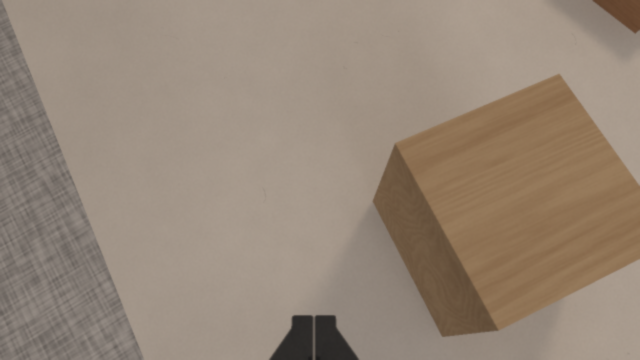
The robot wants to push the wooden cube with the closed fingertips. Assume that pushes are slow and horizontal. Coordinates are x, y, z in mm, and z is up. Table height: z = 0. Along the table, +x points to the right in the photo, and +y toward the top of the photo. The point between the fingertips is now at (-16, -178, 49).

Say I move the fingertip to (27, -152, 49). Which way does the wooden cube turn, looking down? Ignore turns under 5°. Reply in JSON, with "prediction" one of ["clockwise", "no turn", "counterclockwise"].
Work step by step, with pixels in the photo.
The push goes from (313, 325) to (463, 232).
In the photo, it goes mostly right.
The center of mass is at (495, 216). Projected to the push's height, it's at (519, 198).
The push's line passes through the center of mass.
Pushing right, through the center of mass, slides it with almost no turn.
Answer: {"prediction": "no turn"}
